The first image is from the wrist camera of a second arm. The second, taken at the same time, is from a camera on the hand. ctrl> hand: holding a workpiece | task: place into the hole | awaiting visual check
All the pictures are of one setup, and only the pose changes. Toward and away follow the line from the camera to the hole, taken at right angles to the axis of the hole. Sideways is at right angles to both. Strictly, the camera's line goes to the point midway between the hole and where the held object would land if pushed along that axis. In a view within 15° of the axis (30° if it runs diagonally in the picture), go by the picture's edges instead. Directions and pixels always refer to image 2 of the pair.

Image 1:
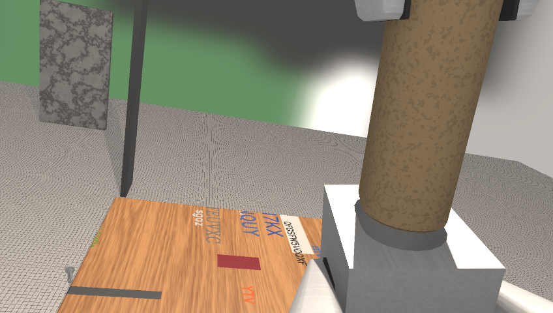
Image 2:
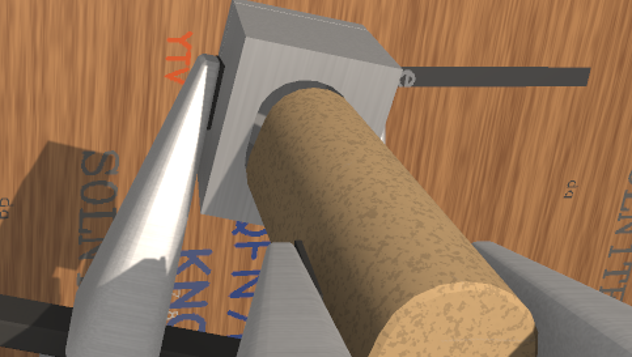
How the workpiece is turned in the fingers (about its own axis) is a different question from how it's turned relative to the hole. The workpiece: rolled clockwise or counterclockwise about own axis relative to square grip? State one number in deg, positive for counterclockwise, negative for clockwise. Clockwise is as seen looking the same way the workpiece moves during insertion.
-20

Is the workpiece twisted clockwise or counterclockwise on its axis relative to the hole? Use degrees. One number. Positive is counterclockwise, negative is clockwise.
-8

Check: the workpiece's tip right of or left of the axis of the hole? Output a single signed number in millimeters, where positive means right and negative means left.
0

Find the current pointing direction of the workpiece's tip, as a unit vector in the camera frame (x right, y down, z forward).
[-0.07, -0.27, 0.96]

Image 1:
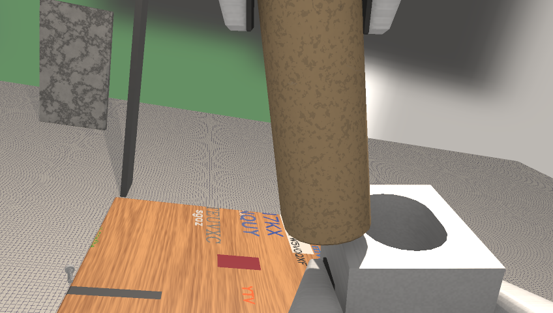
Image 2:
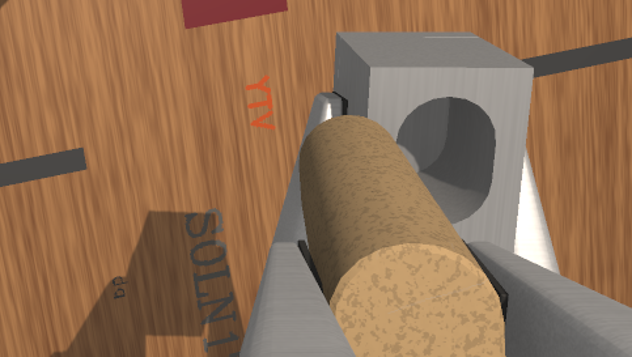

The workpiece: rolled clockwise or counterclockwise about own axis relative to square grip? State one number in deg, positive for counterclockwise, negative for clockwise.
5

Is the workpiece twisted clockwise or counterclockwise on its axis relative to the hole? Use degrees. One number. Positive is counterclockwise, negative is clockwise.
5

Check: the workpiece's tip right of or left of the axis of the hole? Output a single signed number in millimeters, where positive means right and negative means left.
-18

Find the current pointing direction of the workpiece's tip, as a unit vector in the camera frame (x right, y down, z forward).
[0.12, -0.13, 0.98]

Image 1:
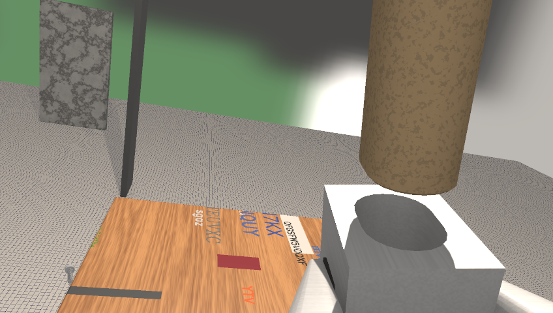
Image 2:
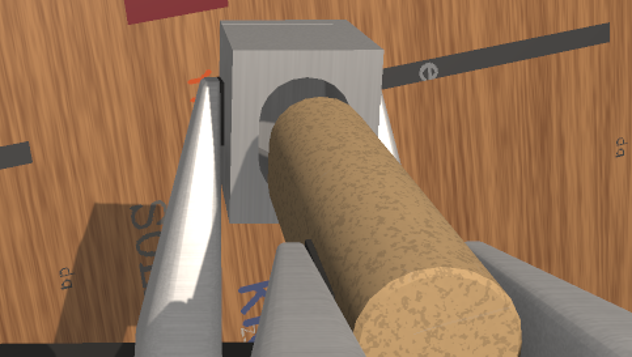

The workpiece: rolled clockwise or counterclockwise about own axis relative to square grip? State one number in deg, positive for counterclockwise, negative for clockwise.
0

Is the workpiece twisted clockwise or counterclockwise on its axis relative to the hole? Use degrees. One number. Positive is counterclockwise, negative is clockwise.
0

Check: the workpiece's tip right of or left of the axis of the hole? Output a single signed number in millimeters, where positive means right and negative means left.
0

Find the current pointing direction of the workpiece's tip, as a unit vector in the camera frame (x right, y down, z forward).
[-0.01, -0.22, 0.97]

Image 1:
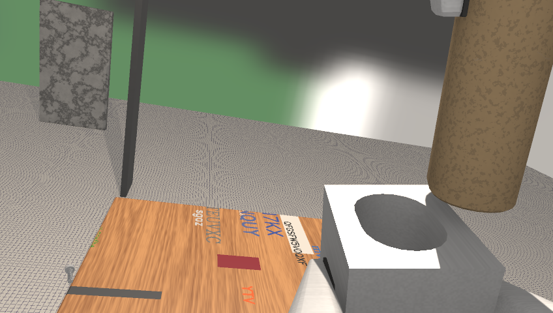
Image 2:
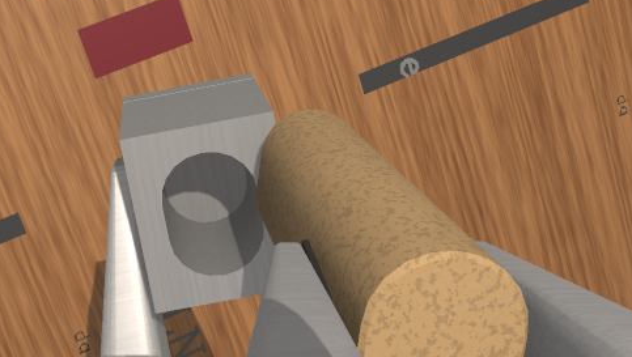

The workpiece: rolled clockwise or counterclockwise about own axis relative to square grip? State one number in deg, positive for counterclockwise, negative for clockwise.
-6

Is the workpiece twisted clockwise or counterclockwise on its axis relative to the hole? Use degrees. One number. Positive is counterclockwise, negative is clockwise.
-16

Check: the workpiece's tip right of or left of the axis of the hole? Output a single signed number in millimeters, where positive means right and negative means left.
19

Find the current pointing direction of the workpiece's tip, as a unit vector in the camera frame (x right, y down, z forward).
[-0.05, -0.16, 0.99]

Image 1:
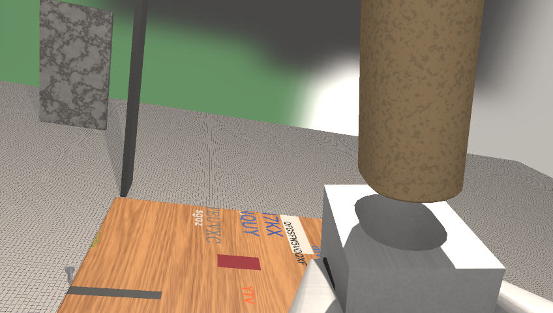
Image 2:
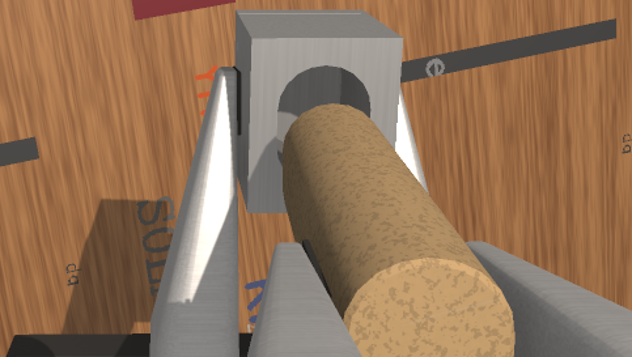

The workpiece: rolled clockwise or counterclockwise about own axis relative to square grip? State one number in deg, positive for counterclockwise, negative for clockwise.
2

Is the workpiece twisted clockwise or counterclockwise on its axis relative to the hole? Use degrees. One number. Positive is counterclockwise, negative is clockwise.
2

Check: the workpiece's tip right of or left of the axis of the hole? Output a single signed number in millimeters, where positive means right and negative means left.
-3

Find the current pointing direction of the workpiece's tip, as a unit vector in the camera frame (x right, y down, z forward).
[0.05, -0.19, 0.98]

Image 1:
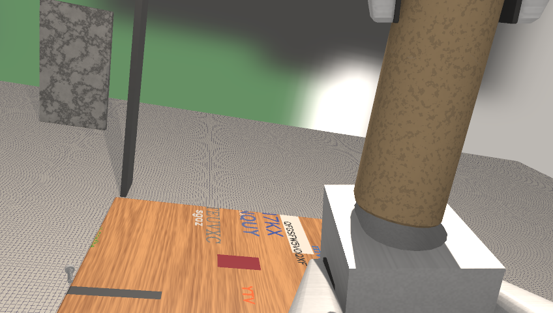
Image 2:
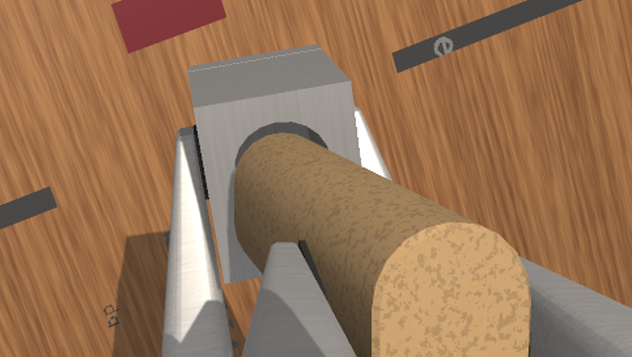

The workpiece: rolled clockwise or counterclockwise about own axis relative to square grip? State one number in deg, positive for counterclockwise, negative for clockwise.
1

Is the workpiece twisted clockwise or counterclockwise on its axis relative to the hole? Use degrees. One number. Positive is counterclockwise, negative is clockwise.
-10

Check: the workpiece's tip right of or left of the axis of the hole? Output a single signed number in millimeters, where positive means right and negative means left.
-2

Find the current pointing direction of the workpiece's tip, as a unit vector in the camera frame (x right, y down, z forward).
[-0.15, -0.04, 0.99]
